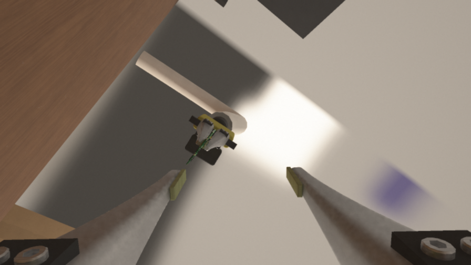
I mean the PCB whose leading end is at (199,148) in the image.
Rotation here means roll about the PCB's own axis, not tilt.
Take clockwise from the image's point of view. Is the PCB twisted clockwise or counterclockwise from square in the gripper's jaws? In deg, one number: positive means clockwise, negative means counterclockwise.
6.2
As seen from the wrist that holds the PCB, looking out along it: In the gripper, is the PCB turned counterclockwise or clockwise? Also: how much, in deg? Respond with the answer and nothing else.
6.2° counterclockwise
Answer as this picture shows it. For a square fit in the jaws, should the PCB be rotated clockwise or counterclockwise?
Counterclockwise
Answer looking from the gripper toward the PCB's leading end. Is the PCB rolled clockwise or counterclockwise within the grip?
Counterclockwise
